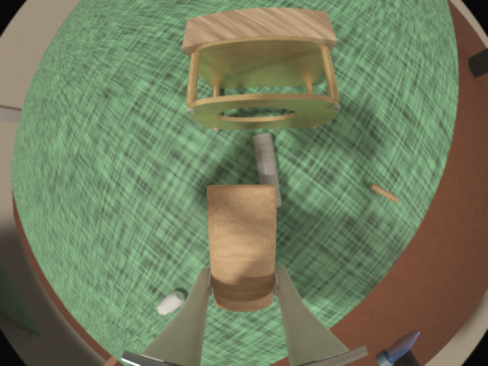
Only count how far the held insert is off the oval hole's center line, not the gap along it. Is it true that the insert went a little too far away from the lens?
Yes
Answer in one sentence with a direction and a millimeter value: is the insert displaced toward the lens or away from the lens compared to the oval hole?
It is displaced 5.4 mm away from the lens.
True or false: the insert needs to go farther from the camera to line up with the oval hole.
False
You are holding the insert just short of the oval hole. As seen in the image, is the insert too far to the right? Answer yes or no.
No
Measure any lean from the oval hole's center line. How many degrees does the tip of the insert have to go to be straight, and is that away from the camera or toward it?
3°, toward the camera
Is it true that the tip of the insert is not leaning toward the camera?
Yes
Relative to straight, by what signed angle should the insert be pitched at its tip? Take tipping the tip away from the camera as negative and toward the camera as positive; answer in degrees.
+3°
